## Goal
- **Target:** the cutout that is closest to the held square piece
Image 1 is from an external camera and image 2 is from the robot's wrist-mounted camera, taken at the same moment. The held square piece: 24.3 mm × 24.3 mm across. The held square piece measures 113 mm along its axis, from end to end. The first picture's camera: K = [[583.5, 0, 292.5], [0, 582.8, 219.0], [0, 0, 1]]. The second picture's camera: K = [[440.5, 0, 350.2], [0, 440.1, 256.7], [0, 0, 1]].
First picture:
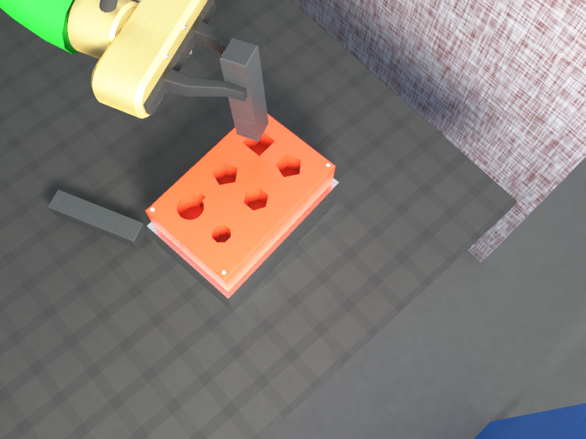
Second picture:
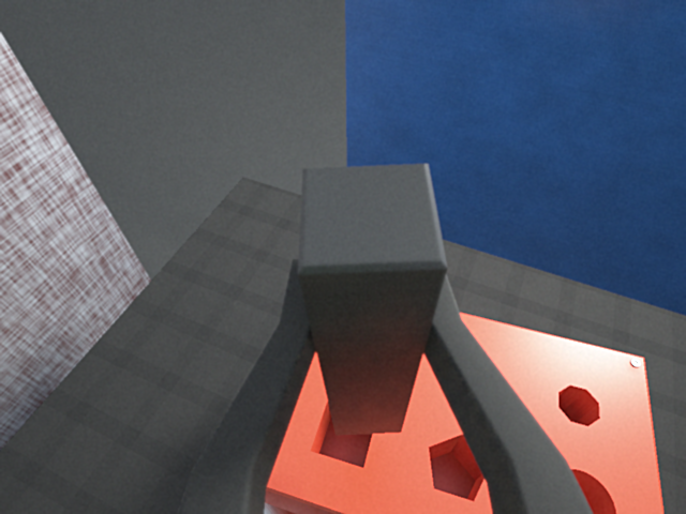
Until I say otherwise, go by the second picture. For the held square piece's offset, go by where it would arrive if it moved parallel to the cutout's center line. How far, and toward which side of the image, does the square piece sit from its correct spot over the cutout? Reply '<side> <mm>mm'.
right 9mm
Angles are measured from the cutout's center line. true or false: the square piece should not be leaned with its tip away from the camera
true
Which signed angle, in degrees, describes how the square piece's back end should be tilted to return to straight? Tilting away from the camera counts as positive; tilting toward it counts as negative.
+4°
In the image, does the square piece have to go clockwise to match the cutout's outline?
Yes.
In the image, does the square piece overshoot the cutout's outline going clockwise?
No.
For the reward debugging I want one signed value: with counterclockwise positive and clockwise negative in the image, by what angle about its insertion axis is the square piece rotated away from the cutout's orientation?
18°
